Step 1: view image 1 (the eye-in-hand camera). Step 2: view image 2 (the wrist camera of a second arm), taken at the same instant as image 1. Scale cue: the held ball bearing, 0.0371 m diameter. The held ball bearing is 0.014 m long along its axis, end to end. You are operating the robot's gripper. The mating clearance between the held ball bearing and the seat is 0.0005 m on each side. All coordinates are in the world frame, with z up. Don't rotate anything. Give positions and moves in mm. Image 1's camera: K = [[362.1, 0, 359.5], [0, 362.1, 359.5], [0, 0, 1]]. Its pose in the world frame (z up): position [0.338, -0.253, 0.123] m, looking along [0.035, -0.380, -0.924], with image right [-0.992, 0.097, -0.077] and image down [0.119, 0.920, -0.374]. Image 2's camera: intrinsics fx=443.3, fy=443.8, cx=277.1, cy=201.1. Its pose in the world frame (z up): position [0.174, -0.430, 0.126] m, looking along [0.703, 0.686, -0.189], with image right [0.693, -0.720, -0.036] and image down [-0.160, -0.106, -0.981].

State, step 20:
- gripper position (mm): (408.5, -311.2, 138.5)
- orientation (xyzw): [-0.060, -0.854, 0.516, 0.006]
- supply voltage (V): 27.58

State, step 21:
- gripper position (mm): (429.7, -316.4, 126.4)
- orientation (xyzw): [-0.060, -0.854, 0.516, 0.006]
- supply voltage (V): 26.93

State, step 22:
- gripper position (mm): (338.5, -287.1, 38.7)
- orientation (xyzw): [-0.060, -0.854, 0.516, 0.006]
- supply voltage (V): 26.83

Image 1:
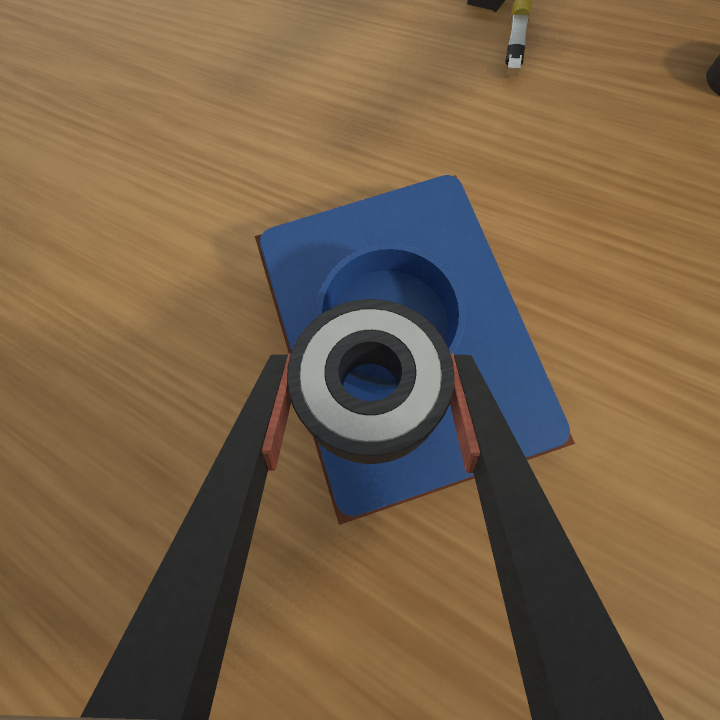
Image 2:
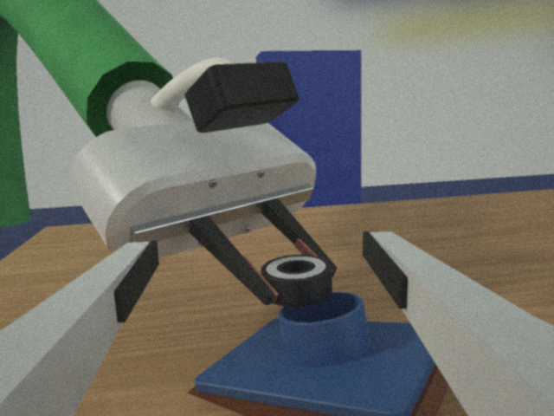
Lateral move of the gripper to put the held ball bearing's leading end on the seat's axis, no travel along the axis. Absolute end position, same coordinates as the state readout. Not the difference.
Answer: (330.4, -308.2, 42.2)
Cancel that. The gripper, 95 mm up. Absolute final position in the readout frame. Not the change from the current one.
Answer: (338.5, -287.1, 133.7)
